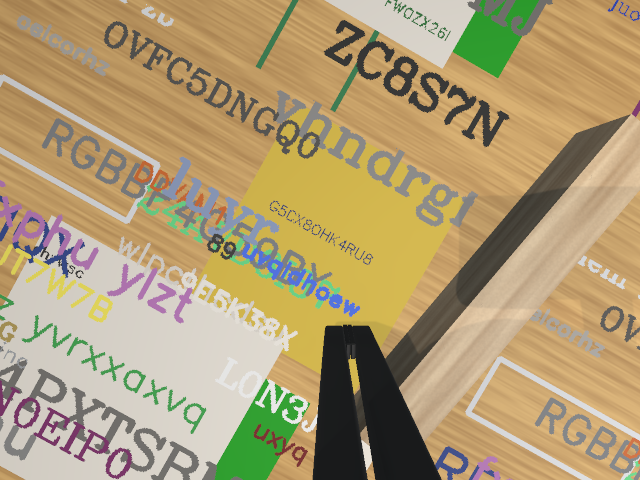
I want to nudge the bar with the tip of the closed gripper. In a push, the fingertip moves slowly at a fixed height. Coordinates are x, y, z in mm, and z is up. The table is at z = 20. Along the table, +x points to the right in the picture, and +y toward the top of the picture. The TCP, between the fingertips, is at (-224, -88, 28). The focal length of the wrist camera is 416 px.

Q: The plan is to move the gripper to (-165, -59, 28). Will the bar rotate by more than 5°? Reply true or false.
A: false

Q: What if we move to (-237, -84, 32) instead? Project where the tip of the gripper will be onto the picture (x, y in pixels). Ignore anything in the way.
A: (310, 324)

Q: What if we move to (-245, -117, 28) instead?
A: (290, 409)

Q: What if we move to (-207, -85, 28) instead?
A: (392, 323)

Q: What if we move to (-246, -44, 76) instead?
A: (270, 208)

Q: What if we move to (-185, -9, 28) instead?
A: (454, 115)
